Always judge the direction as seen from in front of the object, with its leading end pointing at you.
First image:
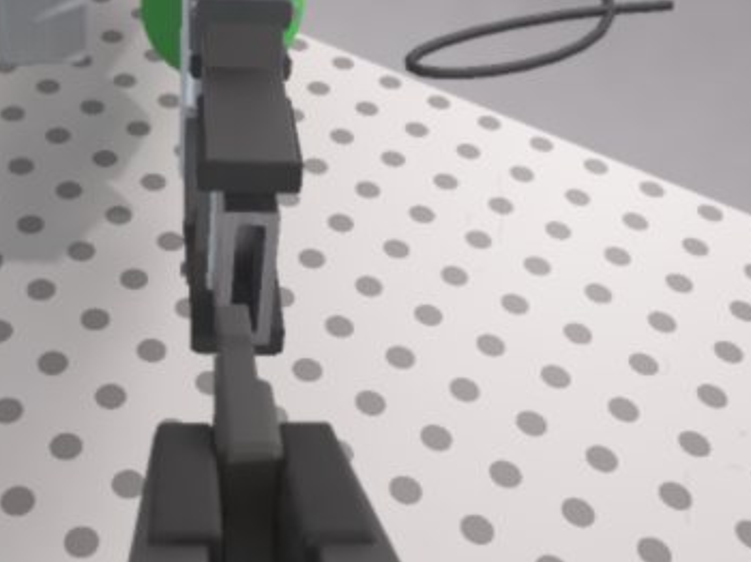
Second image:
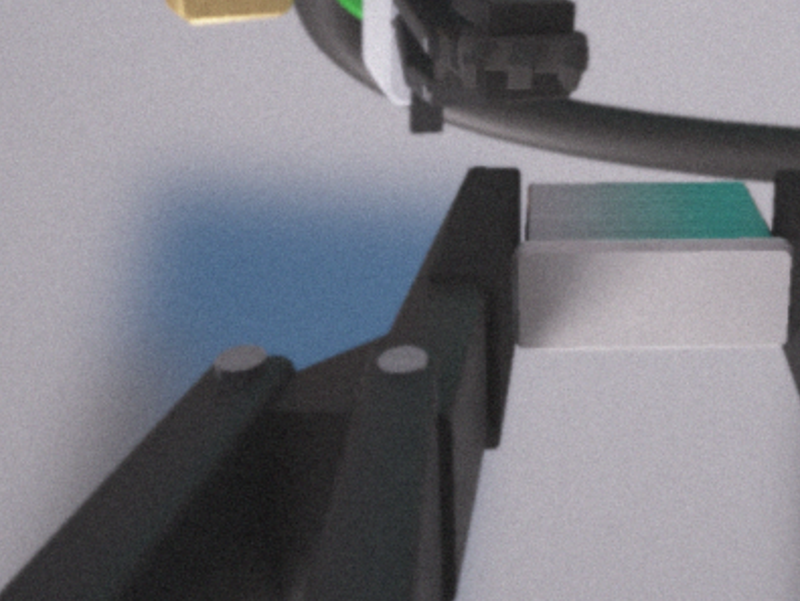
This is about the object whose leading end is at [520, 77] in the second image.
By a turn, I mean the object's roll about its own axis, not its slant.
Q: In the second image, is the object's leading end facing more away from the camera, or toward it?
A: Toward
